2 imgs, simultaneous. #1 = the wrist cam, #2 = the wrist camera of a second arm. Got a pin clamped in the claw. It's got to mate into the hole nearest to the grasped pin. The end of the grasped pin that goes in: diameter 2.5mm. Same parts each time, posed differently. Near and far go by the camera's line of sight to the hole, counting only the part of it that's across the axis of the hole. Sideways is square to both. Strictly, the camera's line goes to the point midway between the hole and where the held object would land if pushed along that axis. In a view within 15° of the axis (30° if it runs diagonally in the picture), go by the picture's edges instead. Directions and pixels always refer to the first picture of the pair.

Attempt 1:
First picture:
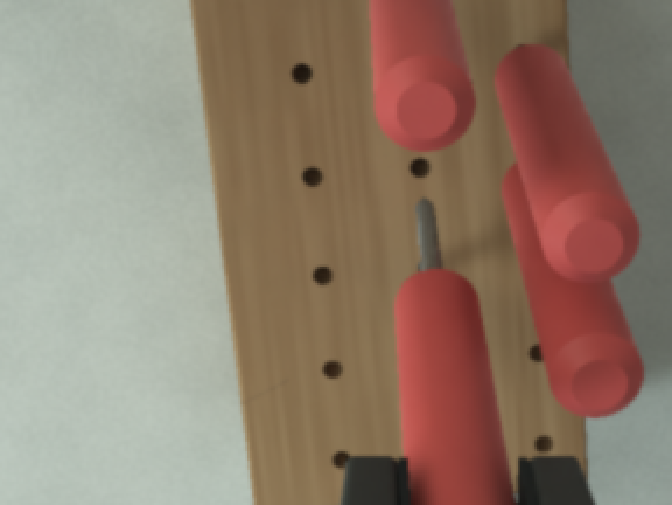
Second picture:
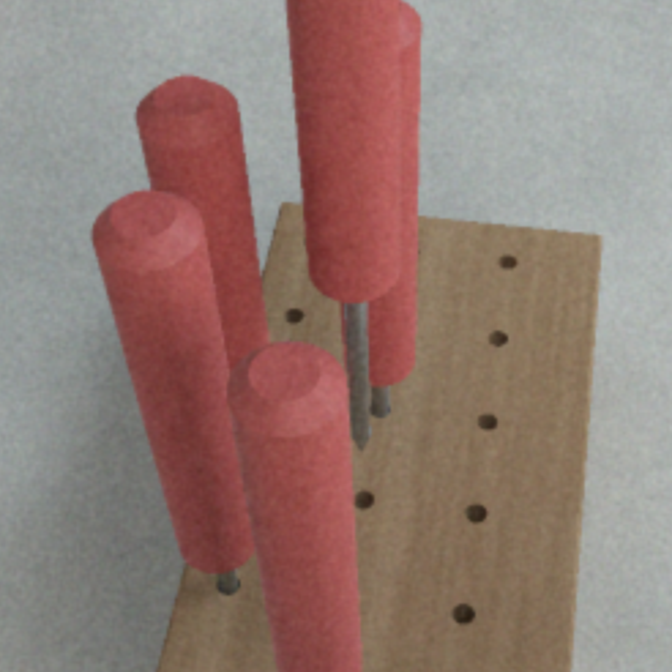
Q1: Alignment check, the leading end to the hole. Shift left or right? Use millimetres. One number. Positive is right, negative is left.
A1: 0.0
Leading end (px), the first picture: (423, 198)
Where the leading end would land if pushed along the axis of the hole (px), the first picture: (420, 167)
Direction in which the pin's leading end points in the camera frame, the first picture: [0.00, -0.33, 0.94]
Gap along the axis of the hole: 11.7 mm

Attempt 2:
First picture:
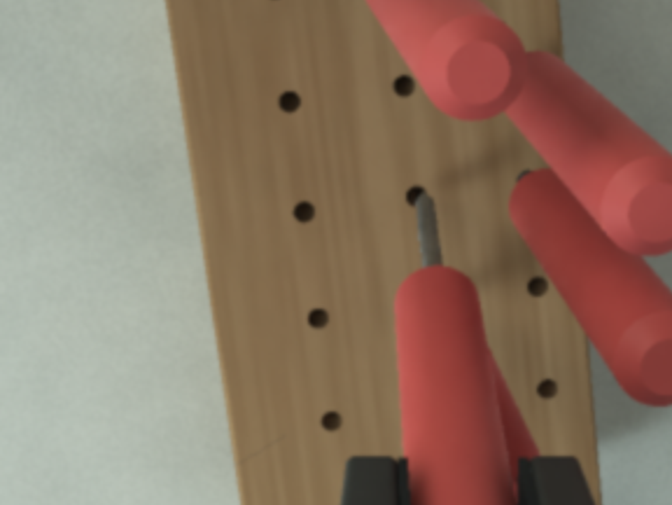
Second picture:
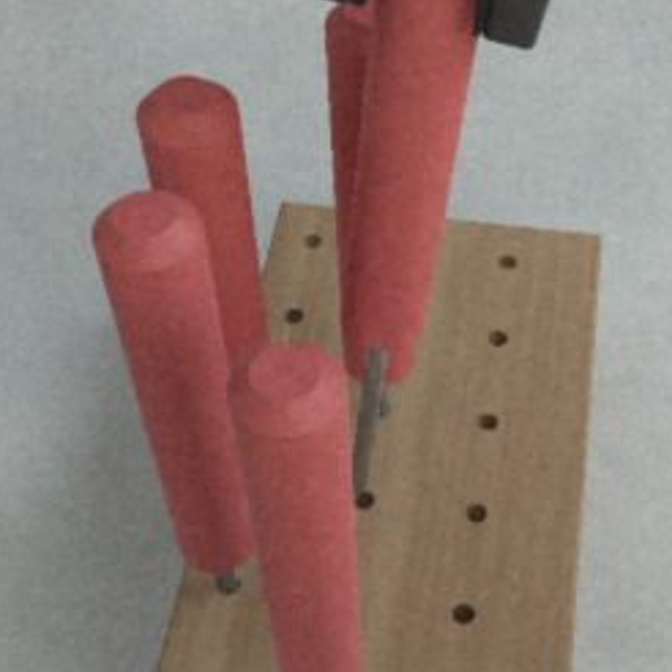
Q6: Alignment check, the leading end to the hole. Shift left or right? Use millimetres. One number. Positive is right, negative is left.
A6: -1.1
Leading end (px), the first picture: (423, 193)
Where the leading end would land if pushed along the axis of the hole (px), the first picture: (422, 191)
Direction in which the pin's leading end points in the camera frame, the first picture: [0.00, -0.34, 0.94]
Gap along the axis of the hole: 1.0 mm

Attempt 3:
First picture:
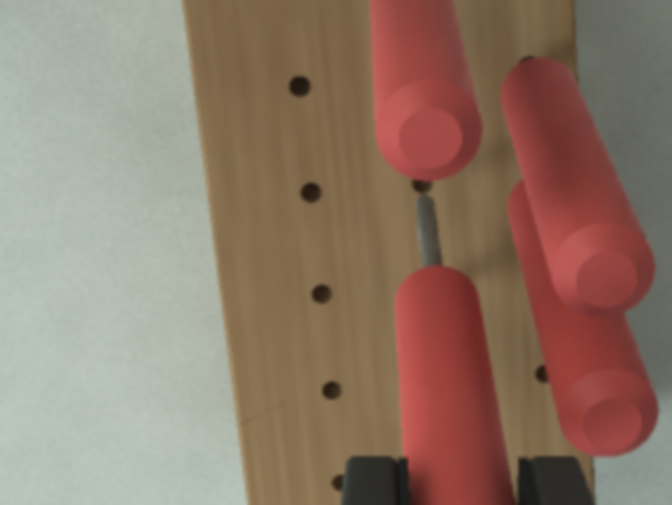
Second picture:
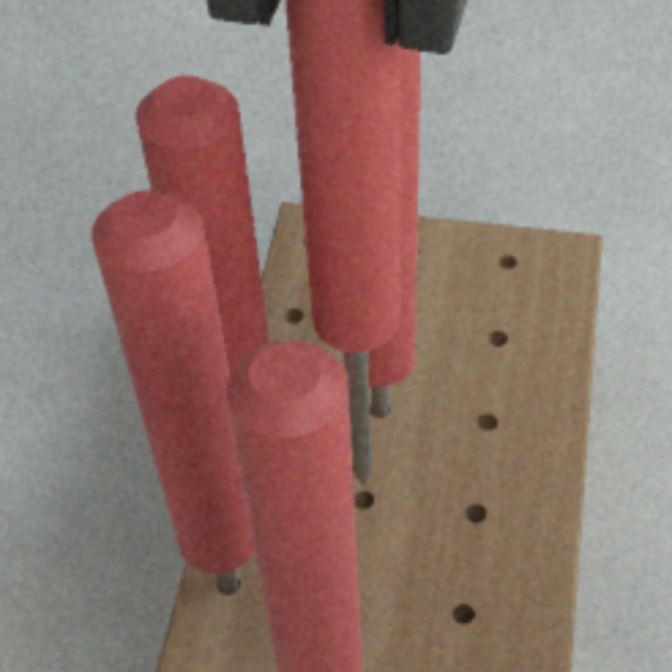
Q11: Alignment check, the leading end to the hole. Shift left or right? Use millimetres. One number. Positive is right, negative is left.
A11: 0.0
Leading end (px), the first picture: (423, 193)
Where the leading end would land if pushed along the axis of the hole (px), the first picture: (422, 183)
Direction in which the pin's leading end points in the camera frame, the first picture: [0.00, -0.34, 0.94]
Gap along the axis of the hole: 3.6 mm
